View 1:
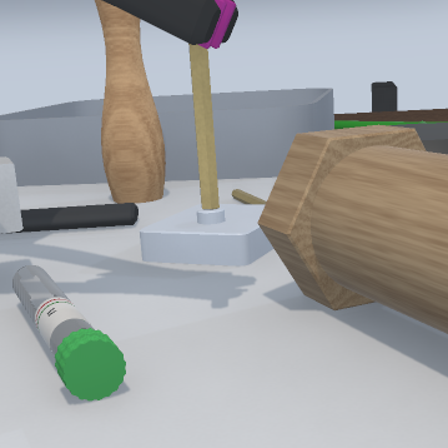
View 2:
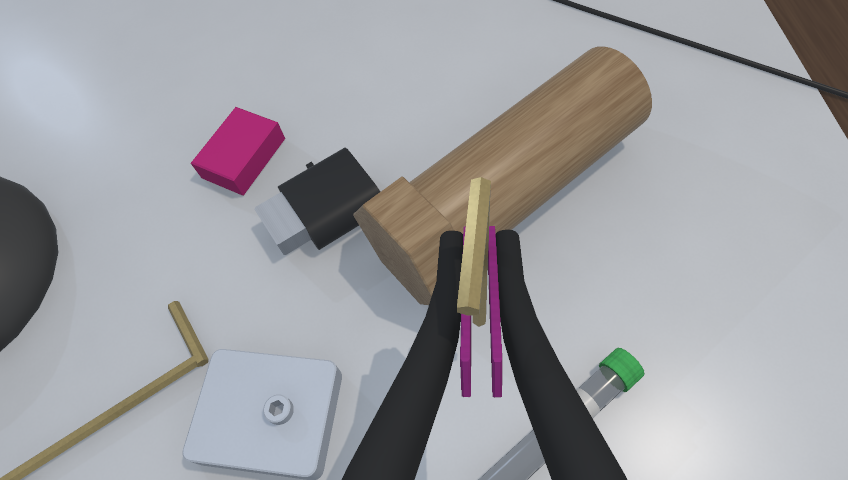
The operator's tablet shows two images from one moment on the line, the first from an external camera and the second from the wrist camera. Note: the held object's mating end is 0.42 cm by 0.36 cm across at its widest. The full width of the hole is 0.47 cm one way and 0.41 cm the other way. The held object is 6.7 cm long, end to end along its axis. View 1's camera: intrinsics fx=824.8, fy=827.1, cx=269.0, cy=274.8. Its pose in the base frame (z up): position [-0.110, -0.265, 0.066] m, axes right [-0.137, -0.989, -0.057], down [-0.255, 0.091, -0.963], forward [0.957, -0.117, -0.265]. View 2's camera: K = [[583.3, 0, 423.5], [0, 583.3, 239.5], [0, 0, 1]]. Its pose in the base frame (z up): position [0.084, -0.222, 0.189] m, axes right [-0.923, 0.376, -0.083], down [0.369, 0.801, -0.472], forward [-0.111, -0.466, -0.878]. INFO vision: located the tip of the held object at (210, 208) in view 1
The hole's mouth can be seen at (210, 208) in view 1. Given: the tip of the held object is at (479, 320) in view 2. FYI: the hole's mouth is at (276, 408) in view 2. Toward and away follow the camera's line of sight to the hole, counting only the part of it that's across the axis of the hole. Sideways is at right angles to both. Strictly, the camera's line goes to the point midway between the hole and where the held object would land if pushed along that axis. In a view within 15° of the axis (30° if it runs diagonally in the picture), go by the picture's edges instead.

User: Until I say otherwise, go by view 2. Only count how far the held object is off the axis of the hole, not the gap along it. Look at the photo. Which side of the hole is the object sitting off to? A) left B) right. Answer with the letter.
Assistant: B

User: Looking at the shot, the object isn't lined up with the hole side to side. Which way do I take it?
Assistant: Left
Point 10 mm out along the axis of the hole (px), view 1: (207, 173)
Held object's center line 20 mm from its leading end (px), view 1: (203, 110)
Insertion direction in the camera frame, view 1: [0.06, 0.96, 0.27]
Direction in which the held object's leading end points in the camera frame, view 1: [0.06, 0.96, 0.27]
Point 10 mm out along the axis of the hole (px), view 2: (265, 400)
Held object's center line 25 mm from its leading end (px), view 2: (479, 283)
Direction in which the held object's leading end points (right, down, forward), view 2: [0.08, 0.47, 0.88]
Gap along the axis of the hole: 11.7 mm
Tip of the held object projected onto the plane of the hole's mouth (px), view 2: (479, 334)
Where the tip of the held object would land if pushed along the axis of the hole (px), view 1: (214, 262)
